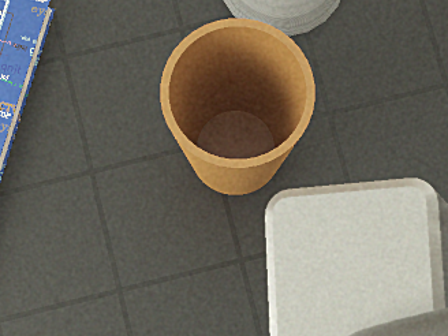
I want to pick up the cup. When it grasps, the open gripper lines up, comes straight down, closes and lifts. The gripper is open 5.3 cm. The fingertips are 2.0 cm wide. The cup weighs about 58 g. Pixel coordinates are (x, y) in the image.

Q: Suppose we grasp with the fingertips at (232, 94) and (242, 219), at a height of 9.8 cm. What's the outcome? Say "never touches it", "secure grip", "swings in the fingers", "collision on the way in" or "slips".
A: secure grip
